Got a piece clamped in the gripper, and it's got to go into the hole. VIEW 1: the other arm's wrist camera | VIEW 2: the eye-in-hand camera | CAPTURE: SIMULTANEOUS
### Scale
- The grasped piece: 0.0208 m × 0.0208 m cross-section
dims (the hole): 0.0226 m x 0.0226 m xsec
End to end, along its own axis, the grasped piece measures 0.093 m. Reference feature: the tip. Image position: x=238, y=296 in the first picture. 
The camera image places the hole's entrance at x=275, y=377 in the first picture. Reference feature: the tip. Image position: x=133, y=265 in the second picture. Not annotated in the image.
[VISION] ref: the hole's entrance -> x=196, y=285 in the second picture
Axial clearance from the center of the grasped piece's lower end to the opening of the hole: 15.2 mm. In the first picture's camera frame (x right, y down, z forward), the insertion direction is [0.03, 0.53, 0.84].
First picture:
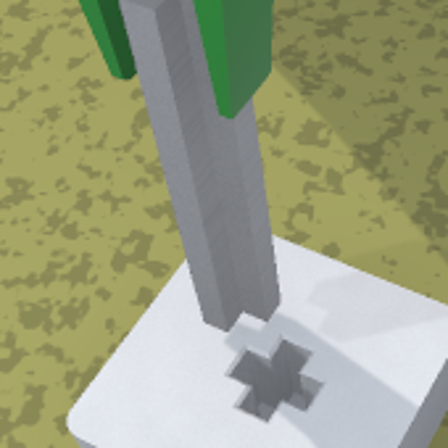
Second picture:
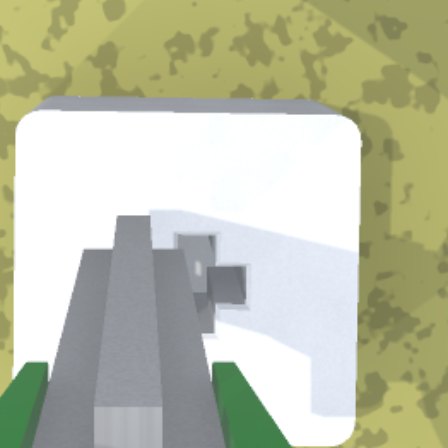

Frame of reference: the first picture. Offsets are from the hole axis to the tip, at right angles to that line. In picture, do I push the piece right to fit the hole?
Yes
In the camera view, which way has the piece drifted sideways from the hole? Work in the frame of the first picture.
To the left
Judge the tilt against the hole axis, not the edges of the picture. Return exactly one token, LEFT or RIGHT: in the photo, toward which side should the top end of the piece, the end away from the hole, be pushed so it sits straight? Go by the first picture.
LEFT
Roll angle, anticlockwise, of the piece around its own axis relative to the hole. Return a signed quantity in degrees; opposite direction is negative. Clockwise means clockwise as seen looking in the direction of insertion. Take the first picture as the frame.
1
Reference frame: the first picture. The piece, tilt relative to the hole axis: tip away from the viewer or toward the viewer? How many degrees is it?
Toward, 1 deg
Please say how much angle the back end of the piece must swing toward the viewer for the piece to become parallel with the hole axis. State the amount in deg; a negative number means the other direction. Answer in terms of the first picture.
1
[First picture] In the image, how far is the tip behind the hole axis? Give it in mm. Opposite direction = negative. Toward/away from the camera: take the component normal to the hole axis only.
16.1
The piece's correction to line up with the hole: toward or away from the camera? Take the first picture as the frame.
Toward
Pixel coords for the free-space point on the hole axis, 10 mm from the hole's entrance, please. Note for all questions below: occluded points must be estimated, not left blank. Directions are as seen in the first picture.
x=270, y=356
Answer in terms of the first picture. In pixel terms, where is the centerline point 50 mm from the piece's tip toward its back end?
x=208, y=152
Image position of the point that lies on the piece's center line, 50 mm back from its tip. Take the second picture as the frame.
x=131, y=353
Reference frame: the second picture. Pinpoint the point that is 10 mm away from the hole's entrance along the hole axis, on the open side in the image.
x=198, y=300
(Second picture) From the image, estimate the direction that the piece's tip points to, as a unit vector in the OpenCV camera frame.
[0.00, 0.00, 1.00]
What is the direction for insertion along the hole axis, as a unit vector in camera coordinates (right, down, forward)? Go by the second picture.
[0.01, -0.03, 1.00]
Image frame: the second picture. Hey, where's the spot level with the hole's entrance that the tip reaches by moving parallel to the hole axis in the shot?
x=134, y=245
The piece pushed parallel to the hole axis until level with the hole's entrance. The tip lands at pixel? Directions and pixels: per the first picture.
x=246, y=330
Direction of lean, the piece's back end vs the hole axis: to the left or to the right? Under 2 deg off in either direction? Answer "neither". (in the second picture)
neither
